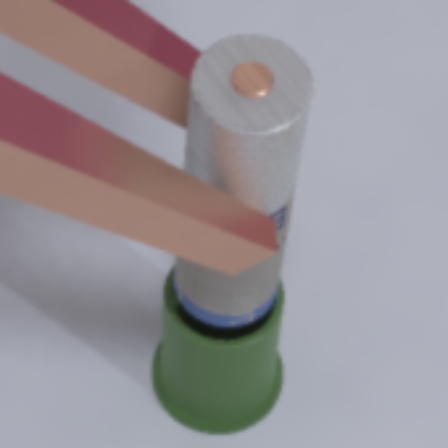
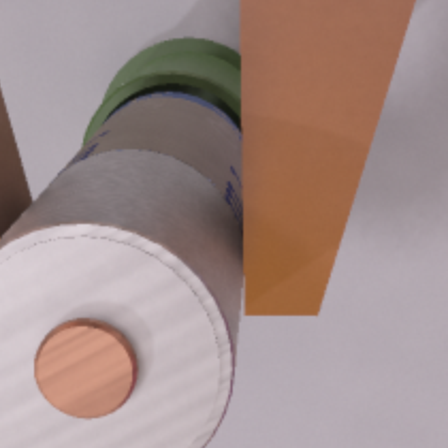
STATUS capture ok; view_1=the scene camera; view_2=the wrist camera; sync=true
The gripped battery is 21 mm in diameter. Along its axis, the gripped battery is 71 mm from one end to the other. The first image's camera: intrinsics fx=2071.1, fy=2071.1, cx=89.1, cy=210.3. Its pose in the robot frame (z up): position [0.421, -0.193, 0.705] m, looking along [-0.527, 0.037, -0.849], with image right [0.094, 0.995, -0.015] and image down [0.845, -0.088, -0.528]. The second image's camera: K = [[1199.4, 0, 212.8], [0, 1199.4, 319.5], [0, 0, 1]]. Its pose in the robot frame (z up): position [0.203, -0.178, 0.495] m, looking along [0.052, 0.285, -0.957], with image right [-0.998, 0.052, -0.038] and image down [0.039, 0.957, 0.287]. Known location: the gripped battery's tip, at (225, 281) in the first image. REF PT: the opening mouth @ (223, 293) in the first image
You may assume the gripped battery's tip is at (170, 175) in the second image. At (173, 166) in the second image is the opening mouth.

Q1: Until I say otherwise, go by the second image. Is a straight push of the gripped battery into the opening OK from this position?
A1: Yes. It's lined up and straight, so guide it straight in.
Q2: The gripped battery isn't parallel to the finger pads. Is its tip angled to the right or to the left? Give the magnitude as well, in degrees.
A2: 1° right
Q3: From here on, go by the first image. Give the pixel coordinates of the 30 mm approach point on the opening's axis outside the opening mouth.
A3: (230, 216)
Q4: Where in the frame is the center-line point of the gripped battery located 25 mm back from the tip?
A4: (234, 217)
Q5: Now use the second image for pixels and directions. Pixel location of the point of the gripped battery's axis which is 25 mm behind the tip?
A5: (150, 220)
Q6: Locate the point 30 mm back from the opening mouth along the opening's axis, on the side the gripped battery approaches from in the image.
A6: (153, 213)
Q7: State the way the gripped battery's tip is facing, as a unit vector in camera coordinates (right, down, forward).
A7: [0.05, -0.31, 0.95]
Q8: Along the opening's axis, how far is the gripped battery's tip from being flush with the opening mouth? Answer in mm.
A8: 5.2 mm
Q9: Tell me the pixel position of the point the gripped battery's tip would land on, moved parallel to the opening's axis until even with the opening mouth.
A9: (173, 168)
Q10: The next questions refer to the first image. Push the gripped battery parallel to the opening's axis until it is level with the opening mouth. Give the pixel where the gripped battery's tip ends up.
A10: (224, 294)
